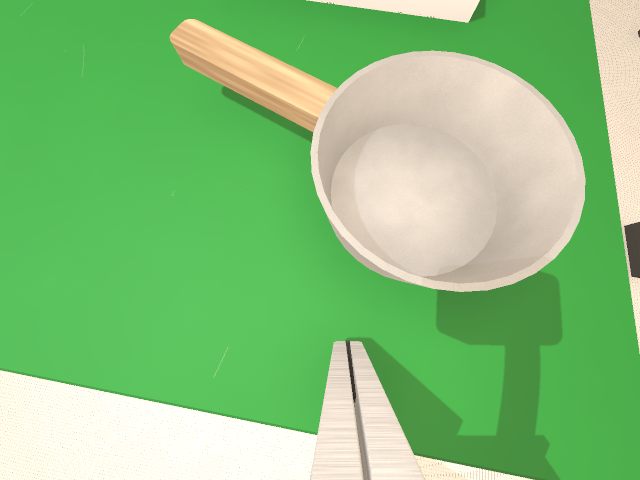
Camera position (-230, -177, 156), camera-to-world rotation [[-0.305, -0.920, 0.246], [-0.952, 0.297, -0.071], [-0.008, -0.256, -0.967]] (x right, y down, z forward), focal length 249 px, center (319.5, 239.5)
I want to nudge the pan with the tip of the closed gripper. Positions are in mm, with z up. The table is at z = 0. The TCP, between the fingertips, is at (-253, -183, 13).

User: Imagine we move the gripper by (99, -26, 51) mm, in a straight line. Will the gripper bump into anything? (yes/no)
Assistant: yes
